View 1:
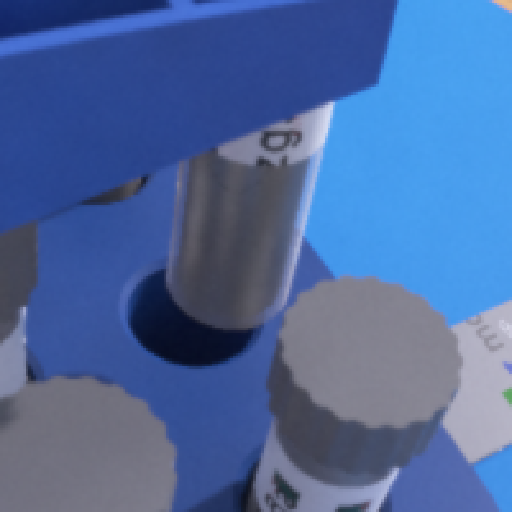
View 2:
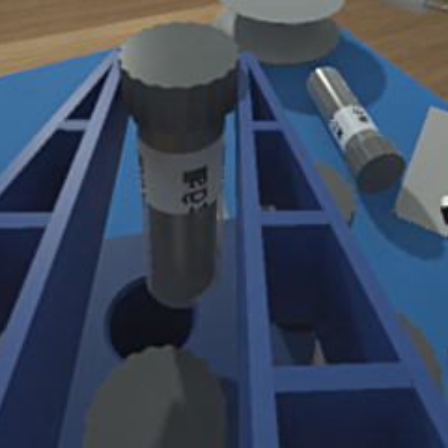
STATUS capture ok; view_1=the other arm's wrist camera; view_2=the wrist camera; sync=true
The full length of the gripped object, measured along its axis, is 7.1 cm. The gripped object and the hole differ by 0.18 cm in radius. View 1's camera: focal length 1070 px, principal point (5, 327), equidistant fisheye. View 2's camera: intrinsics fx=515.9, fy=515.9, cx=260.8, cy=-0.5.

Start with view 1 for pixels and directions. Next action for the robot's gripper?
Shift the gripped object 0.52 cm left and 0.76 cm away from the camera. Then push it straight in.
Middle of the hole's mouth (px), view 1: (192, 309)
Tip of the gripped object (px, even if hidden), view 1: (227, 284)
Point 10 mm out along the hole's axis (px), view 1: (197, 272)
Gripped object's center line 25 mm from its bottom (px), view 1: (247, 171)
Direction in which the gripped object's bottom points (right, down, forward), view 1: [0.04, 0.62, 0.78]
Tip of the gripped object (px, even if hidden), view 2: (184, 274)
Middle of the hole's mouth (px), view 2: (151, 317)
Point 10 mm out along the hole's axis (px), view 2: (150, 295)
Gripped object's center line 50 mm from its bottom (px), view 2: (181, 131)
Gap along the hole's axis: 1.66 cm
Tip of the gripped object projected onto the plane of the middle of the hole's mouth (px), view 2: (184, 311)
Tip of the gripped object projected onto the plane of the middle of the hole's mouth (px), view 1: (215, 347)
